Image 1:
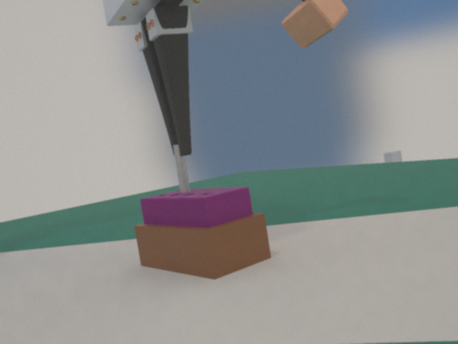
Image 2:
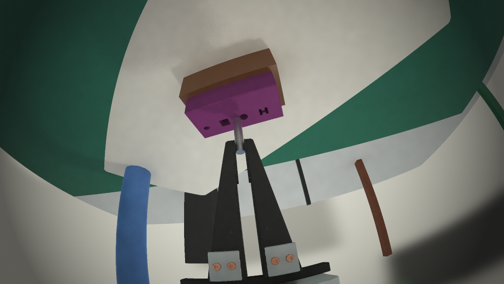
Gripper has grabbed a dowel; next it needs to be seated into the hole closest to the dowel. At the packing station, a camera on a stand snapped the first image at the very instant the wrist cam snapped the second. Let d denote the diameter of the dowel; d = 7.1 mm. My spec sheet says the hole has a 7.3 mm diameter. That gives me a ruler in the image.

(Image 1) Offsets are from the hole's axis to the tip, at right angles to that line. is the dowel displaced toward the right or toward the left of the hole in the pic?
toward the left
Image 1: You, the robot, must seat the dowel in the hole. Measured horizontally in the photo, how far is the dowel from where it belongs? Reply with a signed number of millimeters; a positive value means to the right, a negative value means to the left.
-2.6 mm
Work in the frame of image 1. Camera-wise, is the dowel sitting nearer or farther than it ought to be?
farther
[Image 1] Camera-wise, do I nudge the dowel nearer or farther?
nearer
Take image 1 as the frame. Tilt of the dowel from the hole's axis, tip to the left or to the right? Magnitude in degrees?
0°
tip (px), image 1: x=185, y=191
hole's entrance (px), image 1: x=189, y=194
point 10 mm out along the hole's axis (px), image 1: x=187, y=180
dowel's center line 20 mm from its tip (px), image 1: x=181, y=163
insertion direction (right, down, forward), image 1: [0.15, 0.99, 0.06]
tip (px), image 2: x=237, y=119
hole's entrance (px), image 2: x=243, y=117
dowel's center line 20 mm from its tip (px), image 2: x=239, y=138
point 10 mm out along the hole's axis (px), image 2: x=245, y=125
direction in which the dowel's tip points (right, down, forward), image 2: [-0.12, -0.81, 0.57]
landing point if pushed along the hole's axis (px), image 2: x=236, y=118
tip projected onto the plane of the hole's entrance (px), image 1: x=185, y=194
